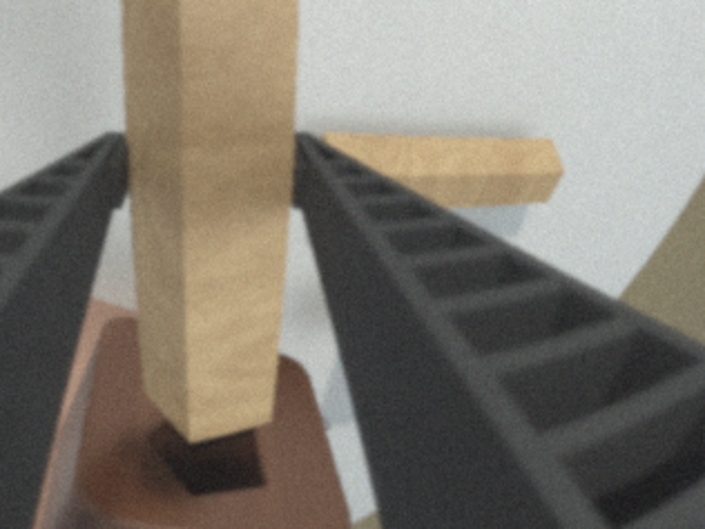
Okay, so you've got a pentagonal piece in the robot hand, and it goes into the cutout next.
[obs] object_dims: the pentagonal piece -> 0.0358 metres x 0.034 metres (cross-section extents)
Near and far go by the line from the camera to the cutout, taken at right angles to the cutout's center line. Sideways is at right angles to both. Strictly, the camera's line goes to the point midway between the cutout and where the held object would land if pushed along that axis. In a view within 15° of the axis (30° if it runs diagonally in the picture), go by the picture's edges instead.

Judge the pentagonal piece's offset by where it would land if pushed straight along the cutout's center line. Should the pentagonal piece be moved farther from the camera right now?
No
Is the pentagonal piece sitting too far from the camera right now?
Yes
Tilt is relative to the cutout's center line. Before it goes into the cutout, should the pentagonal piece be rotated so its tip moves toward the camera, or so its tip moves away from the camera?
It should be rotated so its tip moves toward the camera.
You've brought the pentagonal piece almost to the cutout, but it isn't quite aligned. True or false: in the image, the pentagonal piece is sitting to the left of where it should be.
True
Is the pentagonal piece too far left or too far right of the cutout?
left
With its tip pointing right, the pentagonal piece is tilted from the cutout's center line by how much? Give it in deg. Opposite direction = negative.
19
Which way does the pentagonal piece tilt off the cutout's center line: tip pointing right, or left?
right
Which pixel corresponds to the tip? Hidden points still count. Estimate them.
(212, 394)
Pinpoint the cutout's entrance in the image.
(210, 447)
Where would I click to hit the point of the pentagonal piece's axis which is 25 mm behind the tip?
(212, 331)
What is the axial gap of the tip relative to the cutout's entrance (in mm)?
19.0
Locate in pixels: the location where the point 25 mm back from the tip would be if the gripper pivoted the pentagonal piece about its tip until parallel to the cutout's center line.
(248, 334)
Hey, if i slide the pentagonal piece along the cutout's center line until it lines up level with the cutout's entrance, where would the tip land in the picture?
(188, 430)
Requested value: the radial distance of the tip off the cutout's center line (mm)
8.5
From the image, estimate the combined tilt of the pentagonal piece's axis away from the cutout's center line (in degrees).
21
